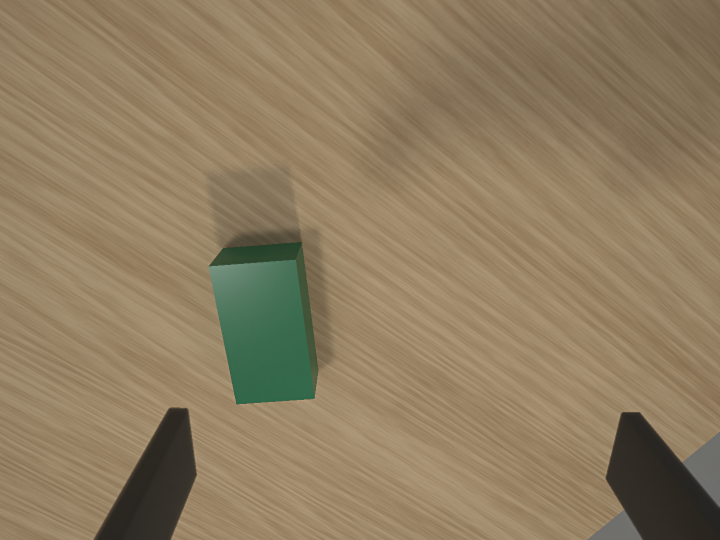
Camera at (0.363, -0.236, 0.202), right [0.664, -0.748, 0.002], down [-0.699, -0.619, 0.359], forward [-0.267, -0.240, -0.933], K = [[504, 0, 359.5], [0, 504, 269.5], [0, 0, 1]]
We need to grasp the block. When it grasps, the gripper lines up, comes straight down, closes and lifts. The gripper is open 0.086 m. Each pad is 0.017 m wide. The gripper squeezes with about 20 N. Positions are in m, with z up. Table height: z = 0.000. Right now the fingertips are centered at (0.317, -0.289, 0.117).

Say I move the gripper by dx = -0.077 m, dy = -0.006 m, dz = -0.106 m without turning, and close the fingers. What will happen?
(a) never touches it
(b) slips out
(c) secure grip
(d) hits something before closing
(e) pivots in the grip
c

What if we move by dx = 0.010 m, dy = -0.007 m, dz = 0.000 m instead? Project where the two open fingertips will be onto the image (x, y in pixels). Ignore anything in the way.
(248, 428) and (667, 432)

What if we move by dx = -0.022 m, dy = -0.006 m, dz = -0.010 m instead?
(174, 479) and (532, 482)

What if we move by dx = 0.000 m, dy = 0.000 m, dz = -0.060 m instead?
(252, 311) and (522, 314)

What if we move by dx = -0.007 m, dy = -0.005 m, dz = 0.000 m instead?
(194, 473) and (598, 477)

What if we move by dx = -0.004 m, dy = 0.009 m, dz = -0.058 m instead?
(220, 308) and (495, 311)

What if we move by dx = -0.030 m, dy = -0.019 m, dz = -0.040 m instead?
(229, 444) and (510, 447)

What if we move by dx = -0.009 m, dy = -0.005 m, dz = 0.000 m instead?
(189, 478) and (592, 481)
